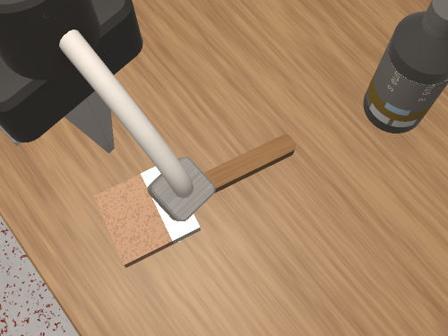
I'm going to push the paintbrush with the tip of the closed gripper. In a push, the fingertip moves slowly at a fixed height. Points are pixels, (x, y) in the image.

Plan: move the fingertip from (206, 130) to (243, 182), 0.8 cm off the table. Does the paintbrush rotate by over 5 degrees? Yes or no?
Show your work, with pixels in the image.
In the image, it goes mostly down.
The center of mass is at (178, 197).
The push's line passes right of the center of mass.
Pushing down, right of the center of mass, turns it clockwise.
Answer: Yes
